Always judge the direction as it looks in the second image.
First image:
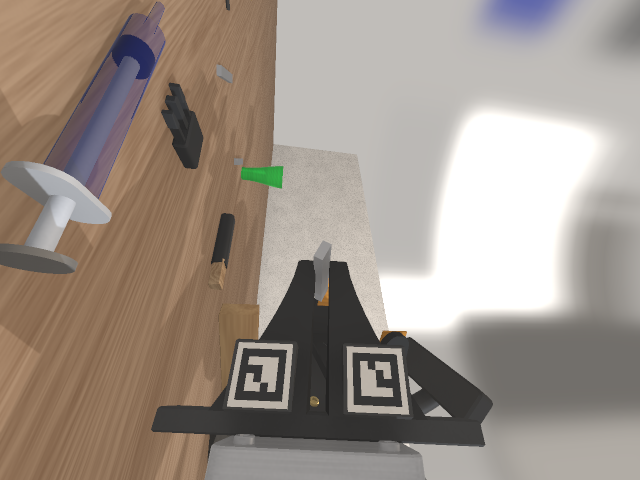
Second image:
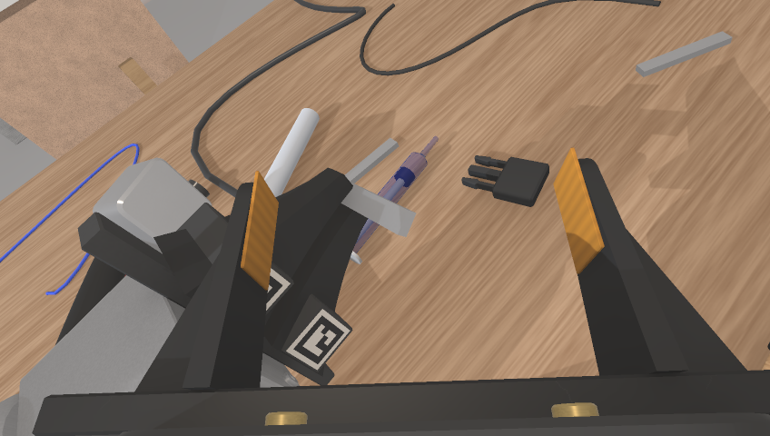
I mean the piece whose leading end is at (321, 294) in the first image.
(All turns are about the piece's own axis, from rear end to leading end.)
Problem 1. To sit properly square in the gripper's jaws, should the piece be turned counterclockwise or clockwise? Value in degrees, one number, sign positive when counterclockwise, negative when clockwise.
-25
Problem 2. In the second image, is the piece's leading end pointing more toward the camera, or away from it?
Toward
